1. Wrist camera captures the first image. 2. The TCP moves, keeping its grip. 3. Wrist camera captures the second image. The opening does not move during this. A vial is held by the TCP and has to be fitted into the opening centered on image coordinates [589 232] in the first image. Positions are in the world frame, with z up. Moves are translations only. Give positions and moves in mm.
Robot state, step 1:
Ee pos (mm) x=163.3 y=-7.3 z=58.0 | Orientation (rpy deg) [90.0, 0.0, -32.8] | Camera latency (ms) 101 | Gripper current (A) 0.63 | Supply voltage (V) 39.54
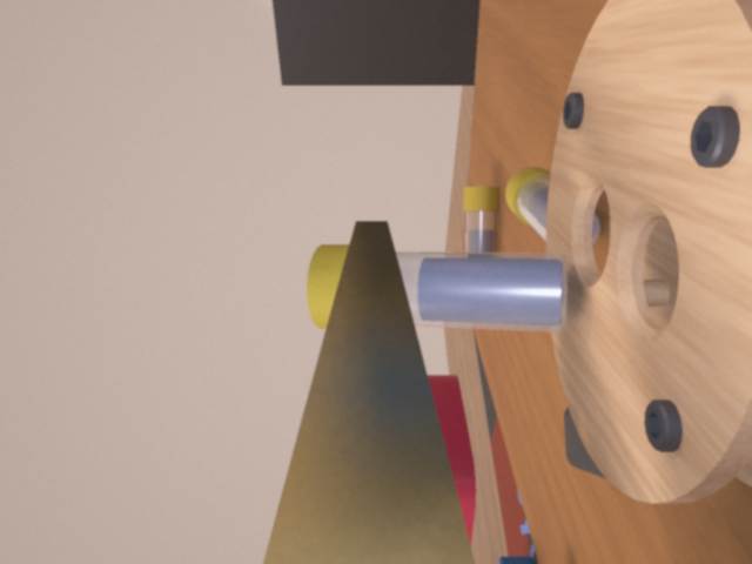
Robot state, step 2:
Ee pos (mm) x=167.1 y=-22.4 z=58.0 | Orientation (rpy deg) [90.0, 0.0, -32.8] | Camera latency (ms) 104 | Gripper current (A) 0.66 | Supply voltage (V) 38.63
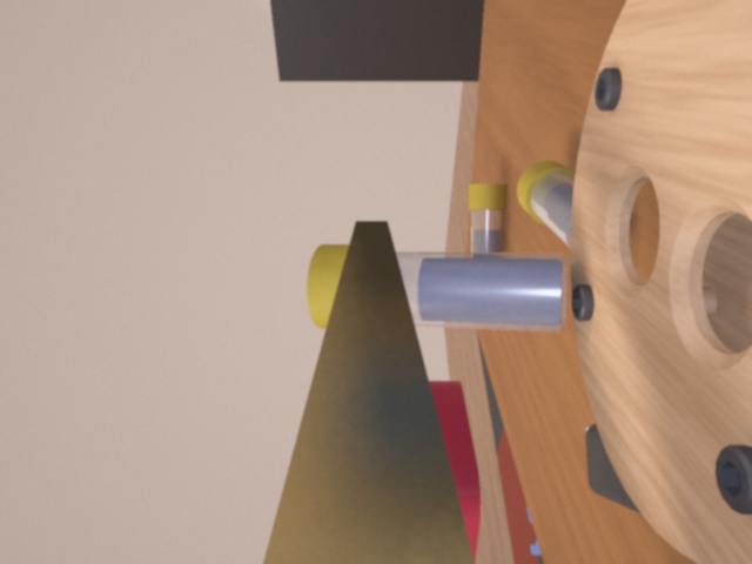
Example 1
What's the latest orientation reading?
[90.0, 0.0, -32.8]
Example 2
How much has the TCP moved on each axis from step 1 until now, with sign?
x=3.8 y=-15.1 z=0.0
